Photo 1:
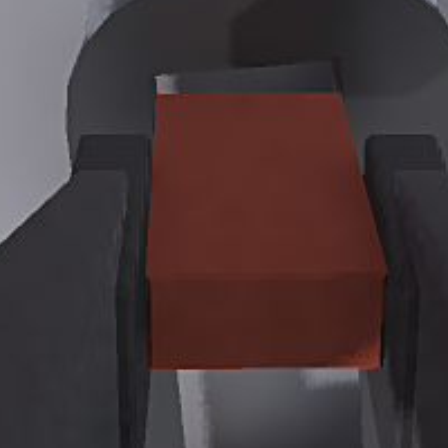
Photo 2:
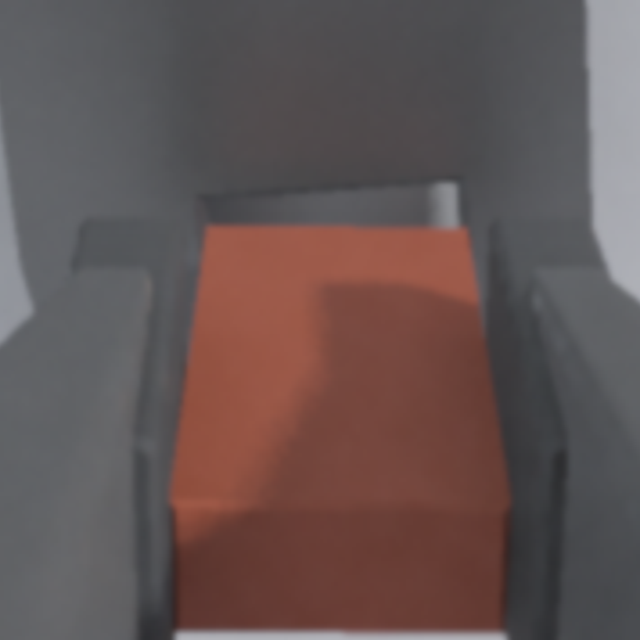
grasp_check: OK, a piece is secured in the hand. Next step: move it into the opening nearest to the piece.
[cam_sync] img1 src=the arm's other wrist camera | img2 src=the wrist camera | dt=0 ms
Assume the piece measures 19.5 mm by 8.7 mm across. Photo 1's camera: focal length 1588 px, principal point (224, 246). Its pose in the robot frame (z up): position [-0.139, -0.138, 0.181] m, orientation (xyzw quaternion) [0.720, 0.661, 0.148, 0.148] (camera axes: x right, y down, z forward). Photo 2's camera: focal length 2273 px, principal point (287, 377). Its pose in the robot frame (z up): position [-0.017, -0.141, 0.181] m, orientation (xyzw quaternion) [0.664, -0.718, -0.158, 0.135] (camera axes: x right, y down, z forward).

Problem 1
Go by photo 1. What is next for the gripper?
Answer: Roll the piece 5° anticlockwise, as seen from its tail end. Then slide it straight in.
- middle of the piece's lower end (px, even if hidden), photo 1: (248, 130)
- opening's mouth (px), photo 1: (247, 109)
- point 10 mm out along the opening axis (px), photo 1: (250, 140)
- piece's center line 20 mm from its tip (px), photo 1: (254, 202)
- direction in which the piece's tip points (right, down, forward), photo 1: [-0.02, -0.41, 0.91]
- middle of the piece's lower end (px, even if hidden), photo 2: (336, 279)
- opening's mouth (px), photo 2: (334, 249)
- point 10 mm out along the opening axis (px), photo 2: (334, 297)
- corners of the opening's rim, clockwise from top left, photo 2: (203, 204), (457, 186), (463, 293), (214, 311)
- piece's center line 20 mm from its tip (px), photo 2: (337, 387)
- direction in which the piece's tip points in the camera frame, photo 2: [0.02, -0.41, 0.91]
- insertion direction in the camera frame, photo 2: [0.02, -0.41, 0.91]
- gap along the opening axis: 6.6 mm
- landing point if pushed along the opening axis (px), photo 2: (336, 248)
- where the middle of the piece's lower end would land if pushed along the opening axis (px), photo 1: (246, 110)
